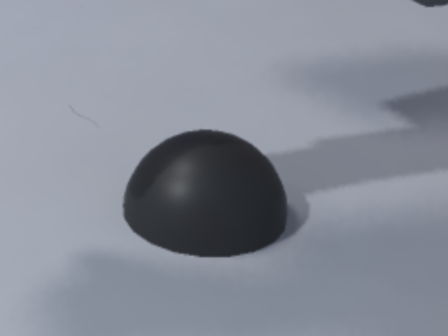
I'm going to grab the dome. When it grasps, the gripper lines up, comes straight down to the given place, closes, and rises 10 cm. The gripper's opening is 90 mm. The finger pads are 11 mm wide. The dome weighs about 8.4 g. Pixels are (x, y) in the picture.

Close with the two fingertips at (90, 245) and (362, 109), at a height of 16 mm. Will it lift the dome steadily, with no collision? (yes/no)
no
